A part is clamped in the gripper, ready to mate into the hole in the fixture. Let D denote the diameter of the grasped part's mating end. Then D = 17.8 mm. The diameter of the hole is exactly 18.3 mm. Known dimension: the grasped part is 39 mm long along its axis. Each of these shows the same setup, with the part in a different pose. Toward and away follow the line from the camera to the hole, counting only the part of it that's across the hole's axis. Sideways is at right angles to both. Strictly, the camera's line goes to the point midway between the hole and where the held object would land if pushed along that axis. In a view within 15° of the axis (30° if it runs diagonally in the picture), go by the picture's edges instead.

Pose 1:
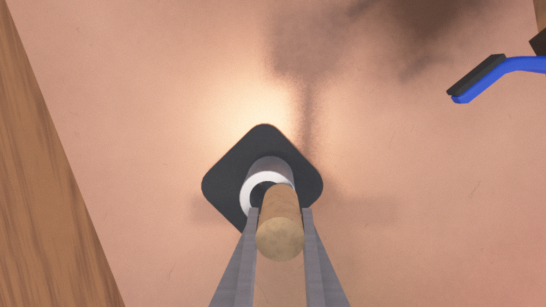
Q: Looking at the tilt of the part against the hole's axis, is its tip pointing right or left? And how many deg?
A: 0.0°
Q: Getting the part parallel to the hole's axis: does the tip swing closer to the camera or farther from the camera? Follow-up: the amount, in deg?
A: farther, 6.0°
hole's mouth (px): (267, 198)
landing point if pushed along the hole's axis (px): (280, 198)
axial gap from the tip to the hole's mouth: 1.3 mm

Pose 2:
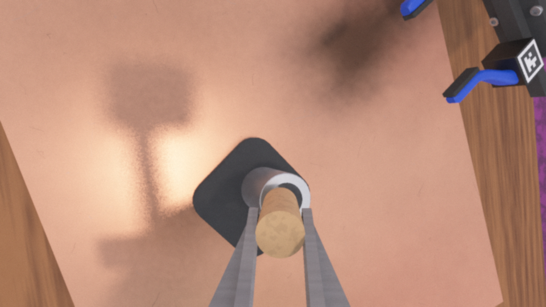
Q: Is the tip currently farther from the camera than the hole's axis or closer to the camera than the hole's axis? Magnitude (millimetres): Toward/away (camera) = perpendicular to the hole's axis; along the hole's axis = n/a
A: closer, 5.0 mm
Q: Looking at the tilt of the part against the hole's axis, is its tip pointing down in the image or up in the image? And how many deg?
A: up, 15.1°
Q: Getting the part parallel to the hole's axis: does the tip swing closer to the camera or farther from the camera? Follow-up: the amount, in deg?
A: closer, 13.7°
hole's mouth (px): (286, 200)
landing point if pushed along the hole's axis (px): (275, 201)
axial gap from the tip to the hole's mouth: 7.7 mm

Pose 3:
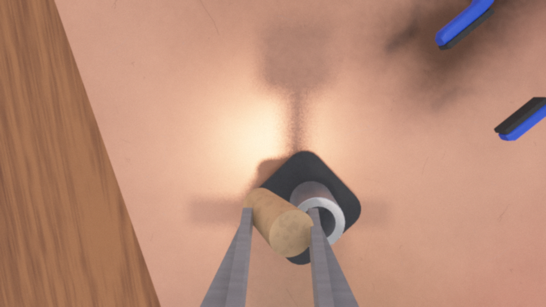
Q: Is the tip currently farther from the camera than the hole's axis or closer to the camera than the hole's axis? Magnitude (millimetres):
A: closer, 16.6 mm
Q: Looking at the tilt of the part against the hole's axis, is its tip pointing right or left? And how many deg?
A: left, 22.1°
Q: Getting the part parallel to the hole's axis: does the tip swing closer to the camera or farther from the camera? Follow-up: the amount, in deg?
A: farther, 4.9°
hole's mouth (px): (318, 223)
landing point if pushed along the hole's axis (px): (260, 197)
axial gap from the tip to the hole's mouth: 14.0 mm

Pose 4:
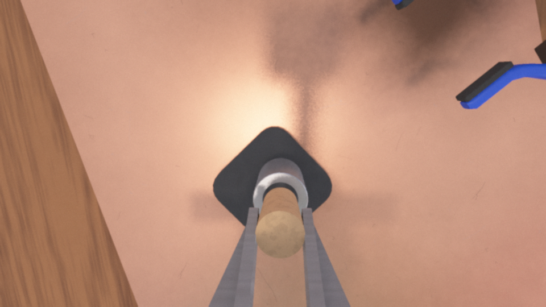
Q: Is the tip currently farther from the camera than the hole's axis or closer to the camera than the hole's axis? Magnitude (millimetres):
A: 0.0 mm
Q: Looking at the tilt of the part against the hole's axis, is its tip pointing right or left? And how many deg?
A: 0.0°
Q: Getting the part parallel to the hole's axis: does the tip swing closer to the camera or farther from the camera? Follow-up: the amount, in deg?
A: 0.0°
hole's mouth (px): (280, 199)
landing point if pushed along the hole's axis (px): (280, 199)
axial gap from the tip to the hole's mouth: 6.8 mm

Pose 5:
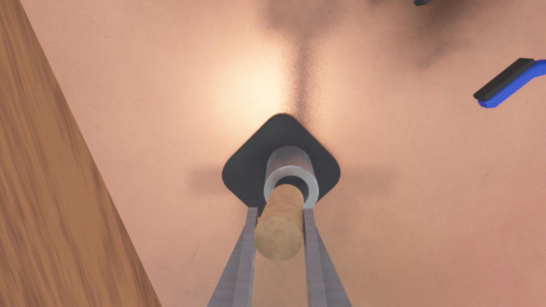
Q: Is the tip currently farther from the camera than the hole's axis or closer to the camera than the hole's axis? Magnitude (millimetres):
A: farther, 0.6 mm
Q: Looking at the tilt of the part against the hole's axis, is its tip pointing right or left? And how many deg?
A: right, 6.0°
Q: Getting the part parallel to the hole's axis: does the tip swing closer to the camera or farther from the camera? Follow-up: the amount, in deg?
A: closer, 0.6°
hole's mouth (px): (291, 192)
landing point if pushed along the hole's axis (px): (286, 193)
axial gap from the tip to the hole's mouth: 8.7 mm

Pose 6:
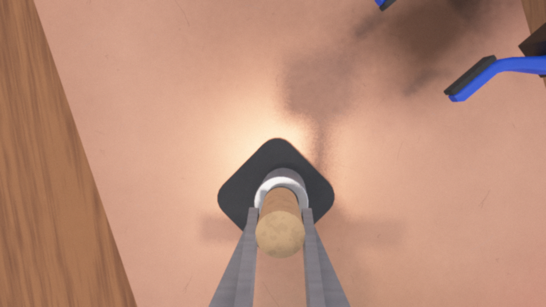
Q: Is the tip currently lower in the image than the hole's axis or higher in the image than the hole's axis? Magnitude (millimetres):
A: higher, 1.8 mm
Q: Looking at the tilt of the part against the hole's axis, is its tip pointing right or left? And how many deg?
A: left, 2.0°
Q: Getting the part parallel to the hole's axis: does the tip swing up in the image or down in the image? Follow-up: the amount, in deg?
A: down, 5.7°
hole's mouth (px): (281, 203)
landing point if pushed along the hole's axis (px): (281, 200)
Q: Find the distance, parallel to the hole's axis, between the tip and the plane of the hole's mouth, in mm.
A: Can't tell exactly when looking along the axis: about 1 to 19 mm. A look from the side would settle it.

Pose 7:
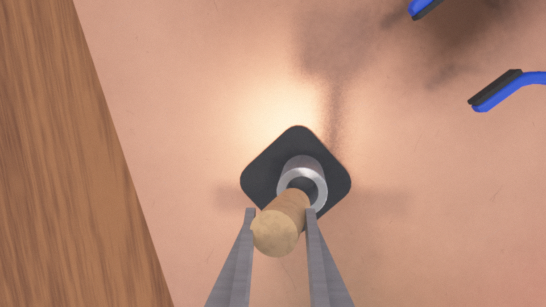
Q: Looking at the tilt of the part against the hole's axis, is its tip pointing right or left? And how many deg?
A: right, 9.1°
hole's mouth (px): (301, 192)
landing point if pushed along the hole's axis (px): (294, 192)
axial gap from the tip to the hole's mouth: 23.0 mm

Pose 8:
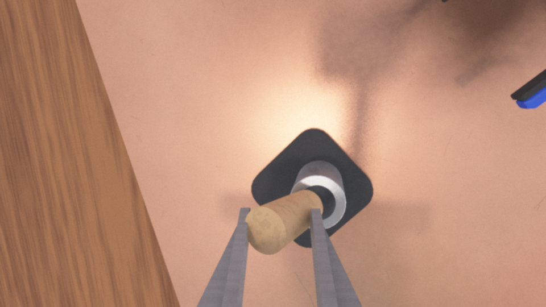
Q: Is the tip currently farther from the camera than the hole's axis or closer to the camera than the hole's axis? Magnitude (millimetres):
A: farther, 0.9 mm
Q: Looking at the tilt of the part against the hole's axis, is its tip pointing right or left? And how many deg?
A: right, 21.3°
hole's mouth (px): (317, 203)
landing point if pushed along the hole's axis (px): (307, 203)
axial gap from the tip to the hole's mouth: 5.9 mm
